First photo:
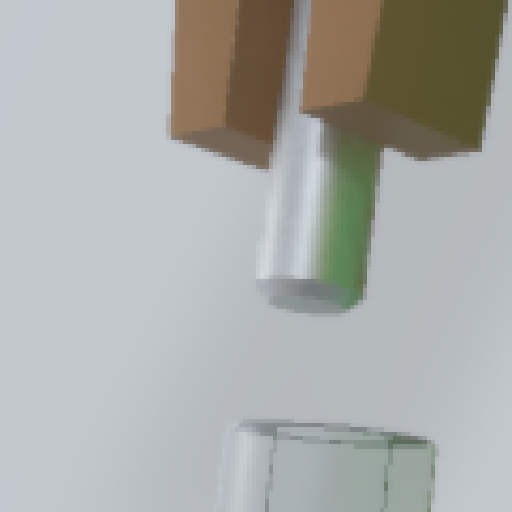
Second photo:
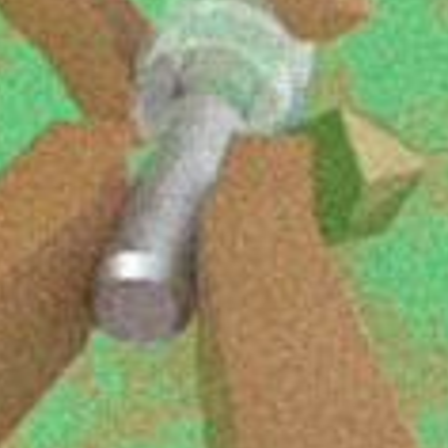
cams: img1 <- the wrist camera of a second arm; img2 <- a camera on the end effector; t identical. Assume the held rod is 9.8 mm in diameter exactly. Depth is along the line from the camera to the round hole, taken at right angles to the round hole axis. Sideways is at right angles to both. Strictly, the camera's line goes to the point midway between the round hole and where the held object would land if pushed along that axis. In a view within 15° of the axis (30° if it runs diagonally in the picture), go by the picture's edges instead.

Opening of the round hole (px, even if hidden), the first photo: (333, 435)
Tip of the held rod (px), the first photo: (307, 306)
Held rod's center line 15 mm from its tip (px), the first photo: (328, 149)
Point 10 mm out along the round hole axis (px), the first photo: (345, 326)
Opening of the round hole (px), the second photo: (206, 111)
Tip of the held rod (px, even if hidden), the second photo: (204, 128)
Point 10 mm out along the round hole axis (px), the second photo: (190, 148)
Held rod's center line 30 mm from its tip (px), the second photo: (146, 283)
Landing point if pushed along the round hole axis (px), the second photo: (221, 87)
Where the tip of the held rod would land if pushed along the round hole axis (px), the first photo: (292, 430)
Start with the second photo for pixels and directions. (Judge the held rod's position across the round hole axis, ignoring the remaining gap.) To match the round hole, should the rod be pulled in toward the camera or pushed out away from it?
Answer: Pushed out
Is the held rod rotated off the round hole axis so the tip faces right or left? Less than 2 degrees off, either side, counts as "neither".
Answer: neither
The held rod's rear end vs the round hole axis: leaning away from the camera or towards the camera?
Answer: Away
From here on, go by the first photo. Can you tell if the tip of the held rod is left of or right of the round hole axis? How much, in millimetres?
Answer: Left, 3.5 mm
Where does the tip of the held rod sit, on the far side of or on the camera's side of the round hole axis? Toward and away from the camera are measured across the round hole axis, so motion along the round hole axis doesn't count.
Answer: Camera's side
